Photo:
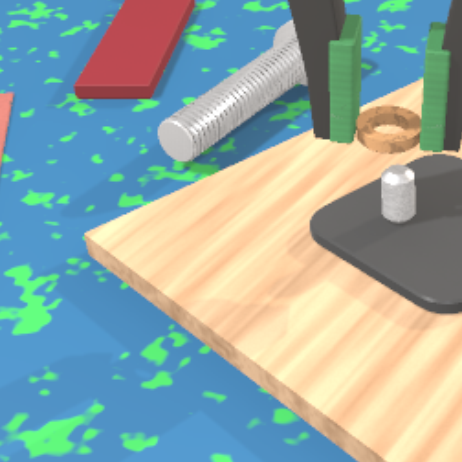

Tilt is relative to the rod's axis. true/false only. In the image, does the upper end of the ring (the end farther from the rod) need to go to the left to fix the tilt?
true

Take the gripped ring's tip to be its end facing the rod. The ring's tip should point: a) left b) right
b

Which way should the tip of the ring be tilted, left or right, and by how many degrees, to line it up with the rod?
Right, 4 degrees

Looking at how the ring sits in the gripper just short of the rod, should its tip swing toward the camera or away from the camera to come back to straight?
Its tip should swing 4° toward the camera.

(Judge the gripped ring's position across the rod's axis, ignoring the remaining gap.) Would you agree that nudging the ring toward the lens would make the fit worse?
No

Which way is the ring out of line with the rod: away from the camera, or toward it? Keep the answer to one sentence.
It is out of line away from the camera.

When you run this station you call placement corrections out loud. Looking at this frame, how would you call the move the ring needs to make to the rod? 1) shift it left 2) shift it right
2
